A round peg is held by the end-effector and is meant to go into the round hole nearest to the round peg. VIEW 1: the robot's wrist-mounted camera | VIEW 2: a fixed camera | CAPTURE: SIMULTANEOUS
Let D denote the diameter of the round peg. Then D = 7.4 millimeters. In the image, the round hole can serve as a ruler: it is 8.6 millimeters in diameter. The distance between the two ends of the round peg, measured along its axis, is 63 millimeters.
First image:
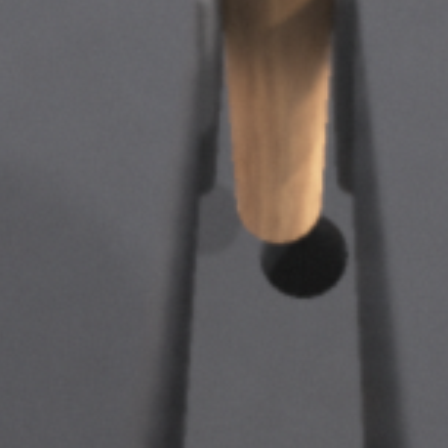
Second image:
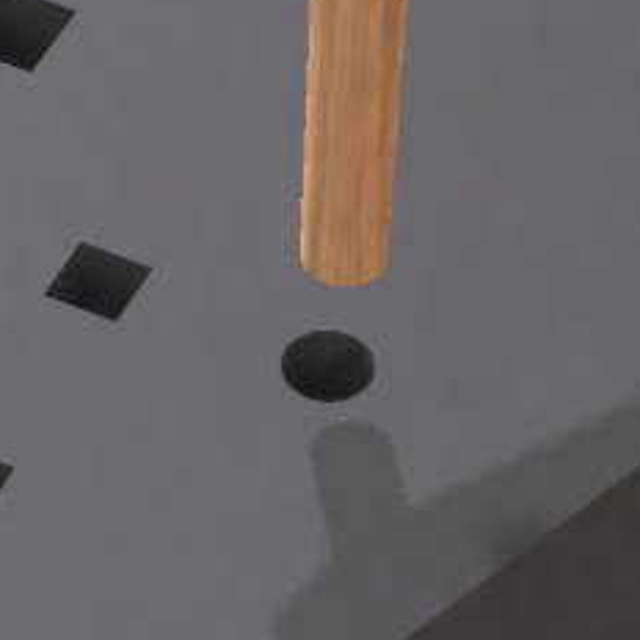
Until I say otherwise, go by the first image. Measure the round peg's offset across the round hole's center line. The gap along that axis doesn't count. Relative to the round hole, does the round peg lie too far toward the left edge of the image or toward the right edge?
It lies too far toward the left edge.
